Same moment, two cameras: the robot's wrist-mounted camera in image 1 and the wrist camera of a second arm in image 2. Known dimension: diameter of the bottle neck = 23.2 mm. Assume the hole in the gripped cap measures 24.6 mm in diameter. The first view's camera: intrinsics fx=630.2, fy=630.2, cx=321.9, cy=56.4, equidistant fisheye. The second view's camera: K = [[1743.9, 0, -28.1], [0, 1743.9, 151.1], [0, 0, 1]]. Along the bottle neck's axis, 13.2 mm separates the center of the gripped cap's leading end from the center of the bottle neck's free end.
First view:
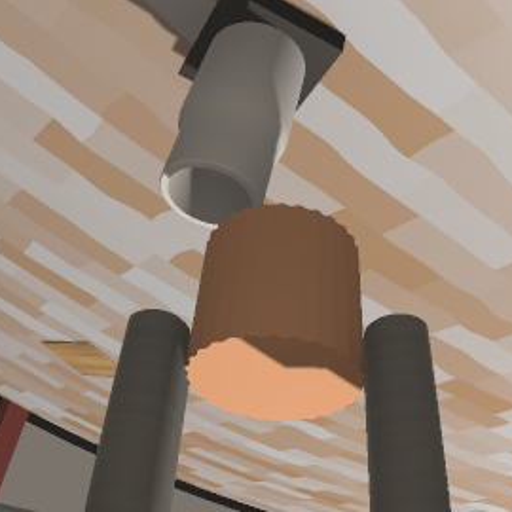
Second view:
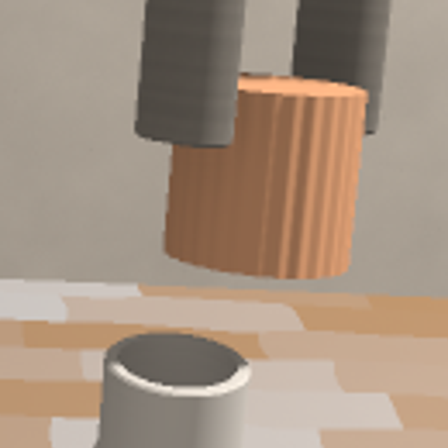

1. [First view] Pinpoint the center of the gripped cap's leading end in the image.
(282, 257)
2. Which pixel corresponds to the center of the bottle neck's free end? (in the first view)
(209, 197)
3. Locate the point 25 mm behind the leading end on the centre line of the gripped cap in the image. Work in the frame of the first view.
(275, 364)
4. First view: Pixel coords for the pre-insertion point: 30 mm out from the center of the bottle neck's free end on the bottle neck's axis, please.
(170, 315)
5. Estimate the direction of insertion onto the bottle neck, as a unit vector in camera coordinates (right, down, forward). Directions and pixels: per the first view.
[0.13, -0.59, 0.79]
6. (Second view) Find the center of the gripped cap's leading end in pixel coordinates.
(255, 257)
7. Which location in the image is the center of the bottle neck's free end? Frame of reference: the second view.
(177, 361)
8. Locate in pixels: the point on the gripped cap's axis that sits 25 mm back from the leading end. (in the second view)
(269, 106)
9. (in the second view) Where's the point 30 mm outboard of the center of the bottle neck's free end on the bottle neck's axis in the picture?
(194, 183)
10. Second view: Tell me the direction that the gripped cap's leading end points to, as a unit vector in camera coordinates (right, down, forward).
[-0.07, 0.99, 0.15]
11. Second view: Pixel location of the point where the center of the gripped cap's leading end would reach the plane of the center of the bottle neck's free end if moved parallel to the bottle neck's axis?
(247, 331)
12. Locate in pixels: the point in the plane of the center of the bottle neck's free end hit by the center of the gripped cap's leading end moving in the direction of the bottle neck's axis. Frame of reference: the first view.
(293, 206)
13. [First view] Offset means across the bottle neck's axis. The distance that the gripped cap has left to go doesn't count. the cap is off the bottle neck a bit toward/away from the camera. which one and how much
toward, 4.9 mm
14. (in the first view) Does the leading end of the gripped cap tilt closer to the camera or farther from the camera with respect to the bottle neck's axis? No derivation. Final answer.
farther
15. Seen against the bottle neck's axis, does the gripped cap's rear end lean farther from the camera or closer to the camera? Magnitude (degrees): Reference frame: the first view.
closer, 8°
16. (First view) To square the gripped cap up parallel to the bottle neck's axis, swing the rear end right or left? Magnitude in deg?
left, 6°
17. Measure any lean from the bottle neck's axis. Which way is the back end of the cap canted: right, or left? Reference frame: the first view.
It's canted right.
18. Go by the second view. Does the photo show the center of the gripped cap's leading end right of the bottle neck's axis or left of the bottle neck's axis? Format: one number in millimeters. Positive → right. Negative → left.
10.7
